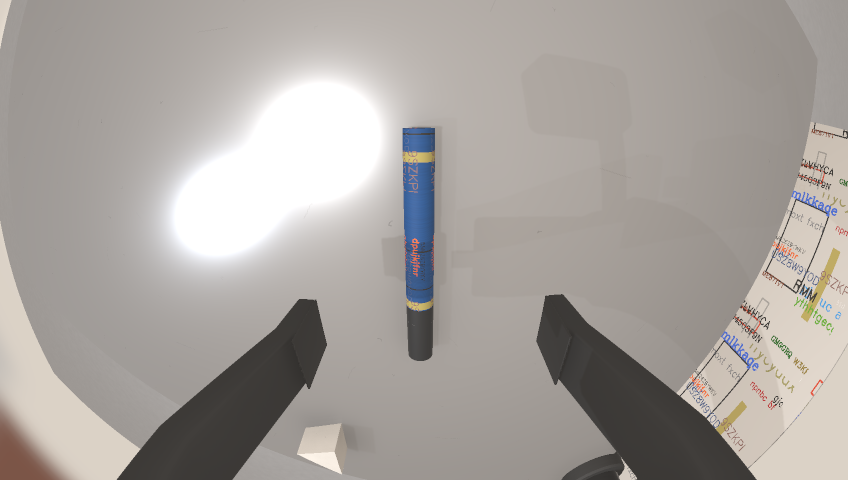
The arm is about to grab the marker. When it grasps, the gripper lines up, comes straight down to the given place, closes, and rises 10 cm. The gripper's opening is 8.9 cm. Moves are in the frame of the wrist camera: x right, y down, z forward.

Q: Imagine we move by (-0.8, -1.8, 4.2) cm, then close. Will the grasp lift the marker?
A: No

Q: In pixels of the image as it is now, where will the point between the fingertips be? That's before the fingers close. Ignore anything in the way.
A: (415, 268)

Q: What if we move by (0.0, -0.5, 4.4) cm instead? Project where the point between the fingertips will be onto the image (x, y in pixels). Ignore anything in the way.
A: (429, 293)

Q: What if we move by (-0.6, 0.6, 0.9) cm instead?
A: (417, 331)
